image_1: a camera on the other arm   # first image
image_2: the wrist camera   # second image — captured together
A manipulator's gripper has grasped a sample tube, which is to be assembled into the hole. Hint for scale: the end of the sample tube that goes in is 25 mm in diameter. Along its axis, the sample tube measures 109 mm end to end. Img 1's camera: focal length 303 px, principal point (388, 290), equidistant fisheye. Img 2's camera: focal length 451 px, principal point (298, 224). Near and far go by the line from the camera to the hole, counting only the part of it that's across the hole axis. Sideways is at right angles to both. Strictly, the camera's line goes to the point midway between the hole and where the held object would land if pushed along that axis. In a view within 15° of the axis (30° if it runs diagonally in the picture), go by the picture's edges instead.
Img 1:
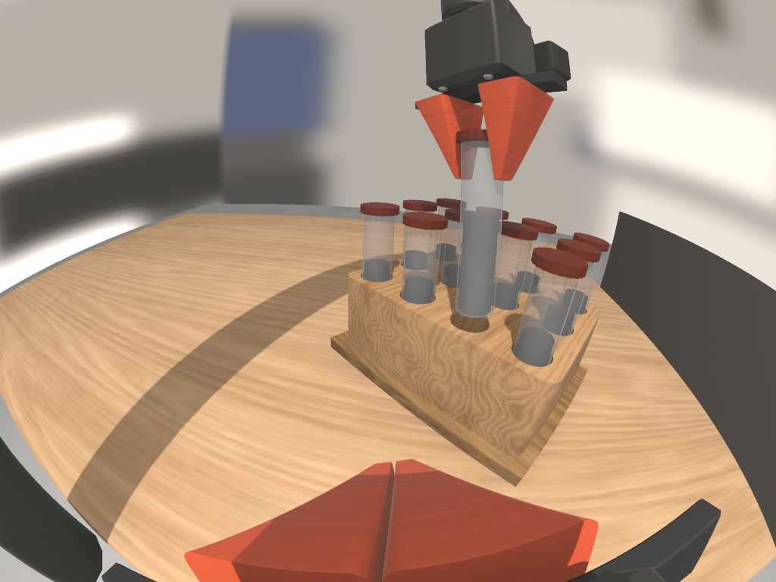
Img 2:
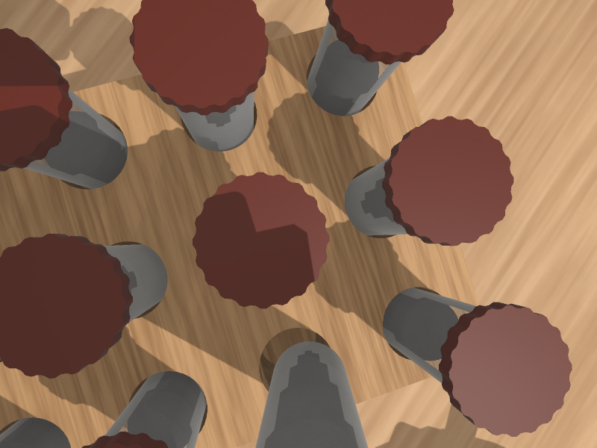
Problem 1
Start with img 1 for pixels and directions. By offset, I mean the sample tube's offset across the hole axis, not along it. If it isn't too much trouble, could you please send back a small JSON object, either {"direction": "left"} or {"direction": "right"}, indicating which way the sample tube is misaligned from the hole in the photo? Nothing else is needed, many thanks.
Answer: {"direction": "right"}
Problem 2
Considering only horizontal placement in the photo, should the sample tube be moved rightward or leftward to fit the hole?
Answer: It should be moved leftward.
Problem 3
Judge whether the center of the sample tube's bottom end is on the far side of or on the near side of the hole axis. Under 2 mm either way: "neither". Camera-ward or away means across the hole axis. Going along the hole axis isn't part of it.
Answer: near side
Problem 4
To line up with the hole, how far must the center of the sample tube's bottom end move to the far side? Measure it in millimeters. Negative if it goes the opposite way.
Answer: 3.3
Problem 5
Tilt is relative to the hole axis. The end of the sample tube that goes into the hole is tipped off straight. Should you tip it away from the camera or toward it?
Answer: away
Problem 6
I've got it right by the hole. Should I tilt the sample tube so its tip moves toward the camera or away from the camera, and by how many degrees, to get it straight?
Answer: Tip away from the camera, 4°
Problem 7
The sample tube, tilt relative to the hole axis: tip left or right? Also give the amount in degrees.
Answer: right, 5 degrees
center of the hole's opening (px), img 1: (469, 321)
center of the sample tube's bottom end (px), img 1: (474, 311)
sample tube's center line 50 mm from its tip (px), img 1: (480, 233)
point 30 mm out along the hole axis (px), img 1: (478, 280)
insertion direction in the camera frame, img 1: [-0.06, 0.90, 0.42]
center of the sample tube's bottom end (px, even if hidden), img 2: (309, 377)
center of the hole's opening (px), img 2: (297, 365)
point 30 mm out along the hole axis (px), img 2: (307, 394)
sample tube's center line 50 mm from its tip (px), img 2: (311, 446)
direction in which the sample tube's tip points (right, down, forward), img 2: [0.02, 0.02, 1.00]
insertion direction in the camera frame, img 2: [-0.10, 0.03, 0.99]
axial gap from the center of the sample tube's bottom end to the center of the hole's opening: 9.8 mm
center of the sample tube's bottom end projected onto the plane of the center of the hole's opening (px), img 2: (306, 369)
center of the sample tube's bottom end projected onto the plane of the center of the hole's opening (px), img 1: (471, 324)
